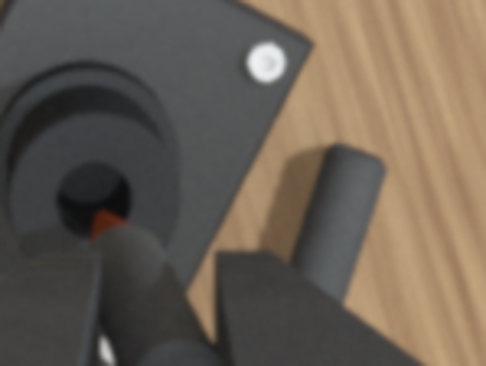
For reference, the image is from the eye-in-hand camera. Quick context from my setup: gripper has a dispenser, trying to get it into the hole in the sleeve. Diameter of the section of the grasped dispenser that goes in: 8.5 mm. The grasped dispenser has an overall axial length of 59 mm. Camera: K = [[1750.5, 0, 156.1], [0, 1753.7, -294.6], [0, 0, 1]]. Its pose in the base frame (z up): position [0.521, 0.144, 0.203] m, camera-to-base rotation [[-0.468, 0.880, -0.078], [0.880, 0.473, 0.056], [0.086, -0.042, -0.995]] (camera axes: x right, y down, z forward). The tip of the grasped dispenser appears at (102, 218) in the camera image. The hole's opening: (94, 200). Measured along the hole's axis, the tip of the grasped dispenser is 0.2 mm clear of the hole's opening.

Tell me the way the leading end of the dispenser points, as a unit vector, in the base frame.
[0.01, -0.07, -1.00]

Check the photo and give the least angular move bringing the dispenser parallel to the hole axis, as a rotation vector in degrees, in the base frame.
[4, 0, 0]

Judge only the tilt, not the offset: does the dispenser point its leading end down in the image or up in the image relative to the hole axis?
Up

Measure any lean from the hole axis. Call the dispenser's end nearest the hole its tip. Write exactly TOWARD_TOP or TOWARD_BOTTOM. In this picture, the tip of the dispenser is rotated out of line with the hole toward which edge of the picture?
TOWARD_TOP

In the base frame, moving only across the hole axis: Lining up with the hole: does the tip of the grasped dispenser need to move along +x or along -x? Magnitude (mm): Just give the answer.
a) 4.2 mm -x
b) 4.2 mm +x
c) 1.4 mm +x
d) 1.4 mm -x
d

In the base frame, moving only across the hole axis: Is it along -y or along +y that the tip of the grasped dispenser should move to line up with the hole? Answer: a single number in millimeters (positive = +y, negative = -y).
-1.9

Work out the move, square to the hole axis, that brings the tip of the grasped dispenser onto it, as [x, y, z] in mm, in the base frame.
[-1.4, -1.9, 0.0]

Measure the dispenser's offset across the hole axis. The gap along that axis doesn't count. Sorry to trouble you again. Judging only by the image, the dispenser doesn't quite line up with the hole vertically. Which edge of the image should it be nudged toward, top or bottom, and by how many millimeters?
Top, 2.1 mm

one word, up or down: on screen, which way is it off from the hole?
down

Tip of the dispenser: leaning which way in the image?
Left

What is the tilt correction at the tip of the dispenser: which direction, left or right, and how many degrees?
Right, 3.8°

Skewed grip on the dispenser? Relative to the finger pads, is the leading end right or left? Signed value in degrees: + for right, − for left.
-8.7
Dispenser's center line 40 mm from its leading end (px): (150, 326)
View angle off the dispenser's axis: 16.8°
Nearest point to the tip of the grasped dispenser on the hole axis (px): (94, 201)
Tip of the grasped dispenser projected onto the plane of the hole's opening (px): (102, 217)
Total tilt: 4.1°
